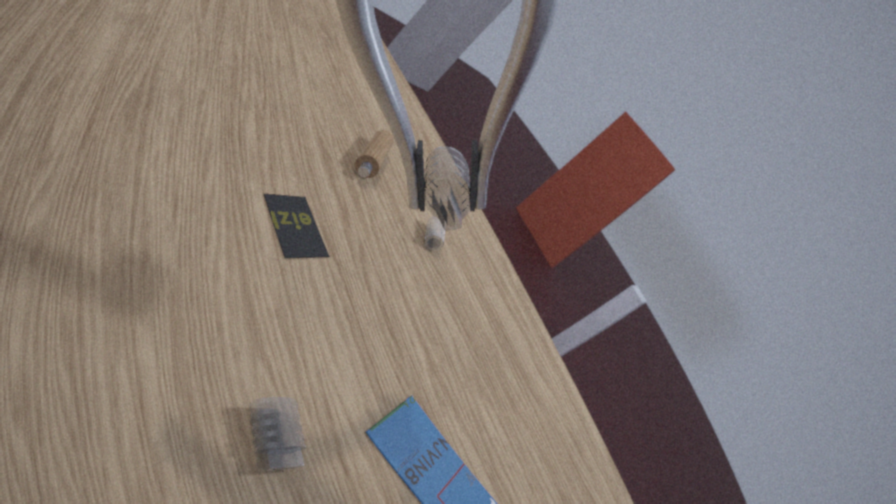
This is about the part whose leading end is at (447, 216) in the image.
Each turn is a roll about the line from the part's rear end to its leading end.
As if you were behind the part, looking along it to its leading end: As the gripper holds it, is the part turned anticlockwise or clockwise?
Clockwise

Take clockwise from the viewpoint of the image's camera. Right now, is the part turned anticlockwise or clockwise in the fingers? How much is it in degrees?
18° anticlockwise
